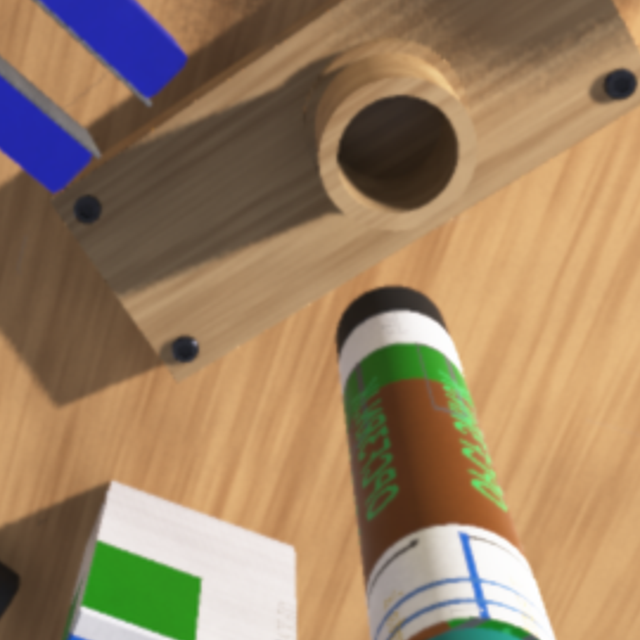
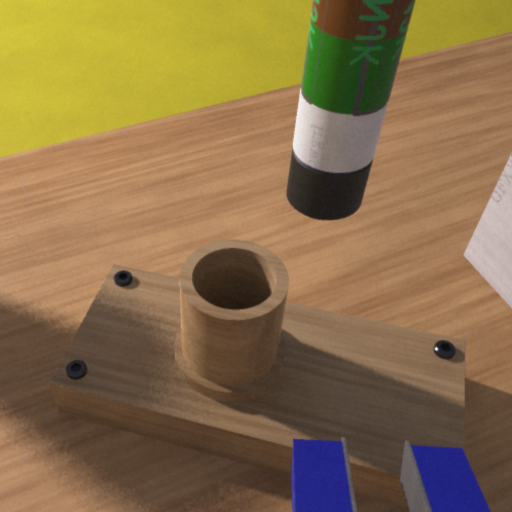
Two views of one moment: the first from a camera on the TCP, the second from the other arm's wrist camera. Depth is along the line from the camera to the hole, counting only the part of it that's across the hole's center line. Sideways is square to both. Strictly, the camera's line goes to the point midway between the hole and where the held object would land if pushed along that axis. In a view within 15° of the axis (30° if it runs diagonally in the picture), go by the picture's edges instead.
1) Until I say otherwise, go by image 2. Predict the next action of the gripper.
Shift the grasped marker 18.0 mm left and 21.5 mm toward the camera. Then slide it straight in.

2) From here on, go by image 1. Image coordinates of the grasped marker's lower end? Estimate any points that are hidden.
(390, 335)

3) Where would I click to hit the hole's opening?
(397, 155)

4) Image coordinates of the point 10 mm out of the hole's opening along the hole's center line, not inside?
(402, 169)

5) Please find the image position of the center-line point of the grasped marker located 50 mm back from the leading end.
(418, 461)

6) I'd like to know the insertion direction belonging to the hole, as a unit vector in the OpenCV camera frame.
[0.13, -0.39, 0.91]

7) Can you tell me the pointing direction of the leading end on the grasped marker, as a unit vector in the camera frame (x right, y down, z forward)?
[0.13, -0.39, 0.91]

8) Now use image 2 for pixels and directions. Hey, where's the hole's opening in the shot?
(234, 277)

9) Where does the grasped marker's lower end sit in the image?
(323, 198)

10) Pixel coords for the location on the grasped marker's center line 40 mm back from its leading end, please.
(356, 32)

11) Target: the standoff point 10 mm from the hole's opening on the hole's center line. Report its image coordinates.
(236, 246)

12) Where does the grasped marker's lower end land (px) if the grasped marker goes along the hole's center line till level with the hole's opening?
(317, 224)

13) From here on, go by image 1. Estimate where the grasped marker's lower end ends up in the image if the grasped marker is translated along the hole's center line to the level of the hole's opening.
(386, 318)
